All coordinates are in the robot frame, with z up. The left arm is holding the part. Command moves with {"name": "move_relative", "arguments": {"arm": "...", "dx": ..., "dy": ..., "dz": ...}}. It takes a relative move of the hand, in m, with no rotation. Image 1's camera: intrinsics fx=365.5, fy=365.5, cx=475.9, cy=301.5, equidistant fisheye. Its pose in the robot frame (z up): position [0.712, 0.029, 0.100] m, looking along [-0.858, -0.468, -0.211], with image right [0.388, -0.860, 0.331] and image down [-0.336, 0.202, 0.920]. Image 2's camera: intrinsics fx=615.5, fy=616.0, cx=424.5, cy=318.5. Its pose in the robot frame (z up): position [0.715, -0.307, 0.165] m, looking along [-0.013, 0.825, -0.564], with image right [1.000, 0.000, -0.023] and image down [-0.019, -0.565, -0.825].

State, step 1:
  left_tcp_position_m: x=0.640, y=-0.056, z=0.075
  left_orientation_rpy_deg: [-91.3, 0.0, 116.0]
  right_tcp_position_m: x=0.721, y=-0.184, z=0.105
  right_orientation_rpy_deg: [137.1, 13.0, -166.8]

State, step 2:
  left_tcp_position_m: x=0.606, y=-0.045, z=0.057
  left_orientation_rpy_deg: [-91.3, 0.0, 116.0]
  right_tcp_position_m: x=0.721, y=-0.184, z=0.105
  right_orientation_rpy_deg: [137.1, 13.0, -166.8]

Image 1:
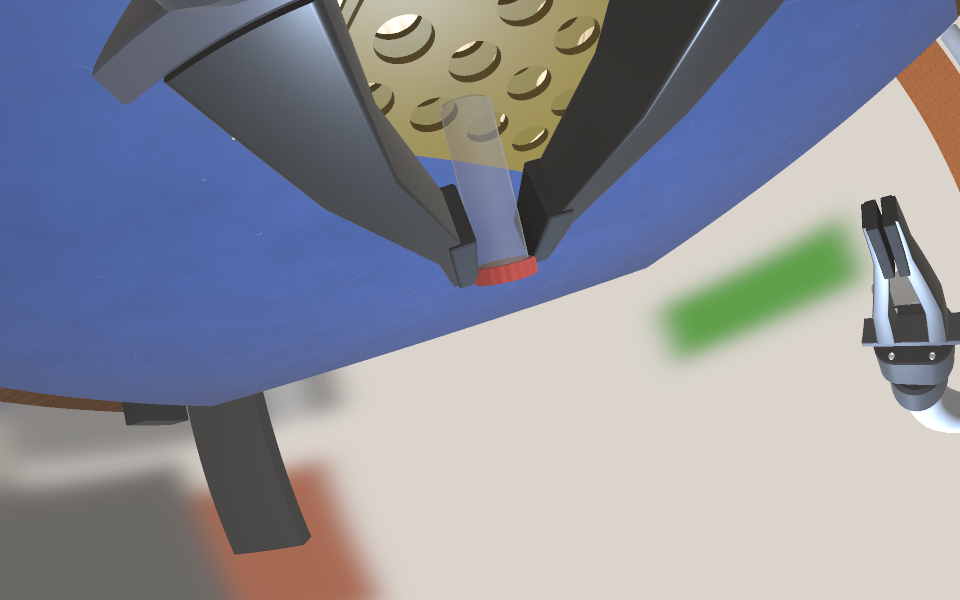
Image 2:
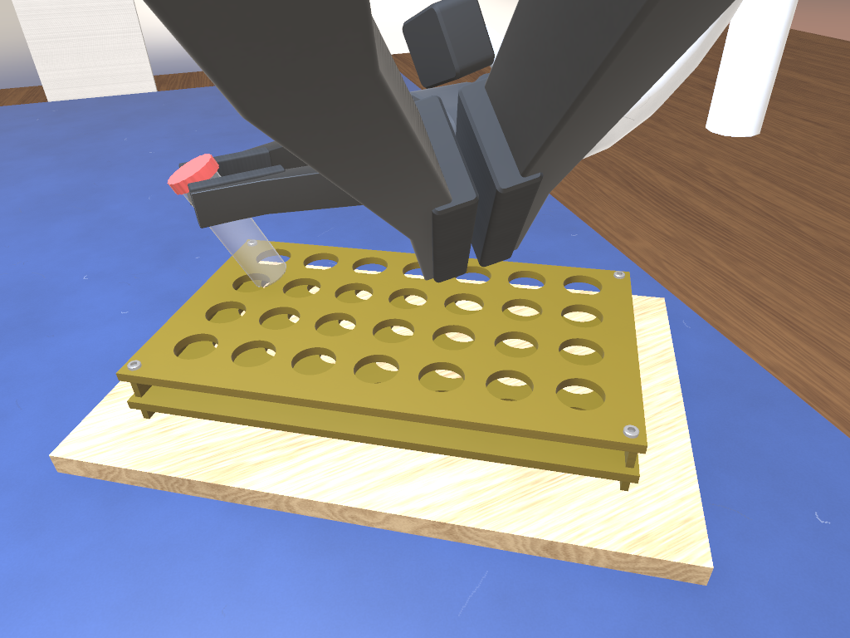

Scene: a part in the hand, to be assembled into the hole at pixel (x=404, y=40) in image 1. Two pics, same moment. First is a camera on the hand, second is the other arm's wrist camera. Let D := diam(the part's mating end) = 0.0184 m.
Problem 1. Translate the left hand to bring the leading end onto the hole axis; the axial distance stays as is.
{"name": "move_relative", "arguments": {"arm": "left", "dx": 0.020, "dy": 0.027, "dz": 0.000}}
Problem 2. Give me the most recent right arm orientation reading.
[137.1, 13.0, -166.8]
